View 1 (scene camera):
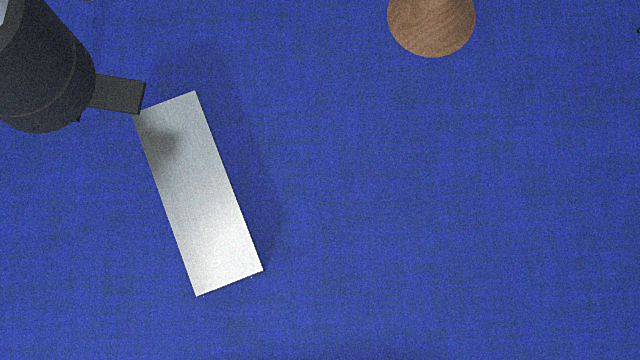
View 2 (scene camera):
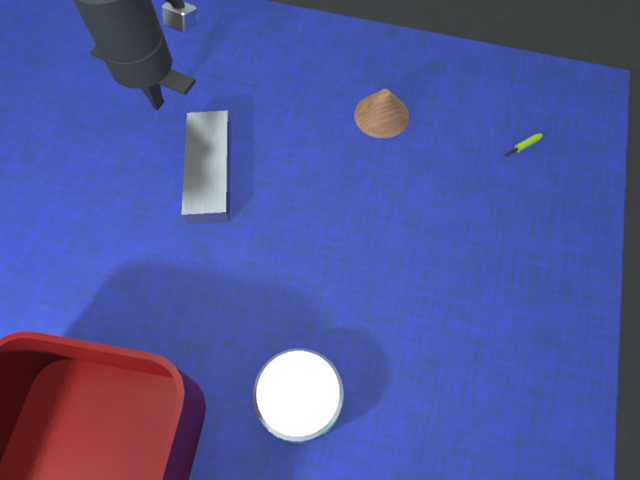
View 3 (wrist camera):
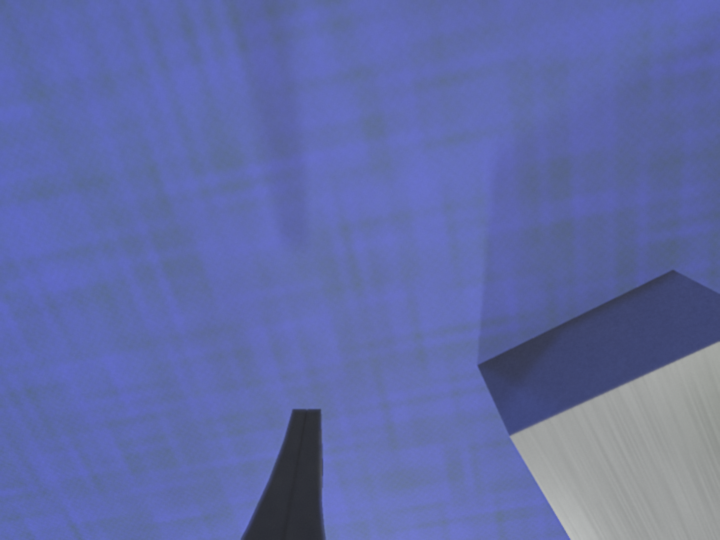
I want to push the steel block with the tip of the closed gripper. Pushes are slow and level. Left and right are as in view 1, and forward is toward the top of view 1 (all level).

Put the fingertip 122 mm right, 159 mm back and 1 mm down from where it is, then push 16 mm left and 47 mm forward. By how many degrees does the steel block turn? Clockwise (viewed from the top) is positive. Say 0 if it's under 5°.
0
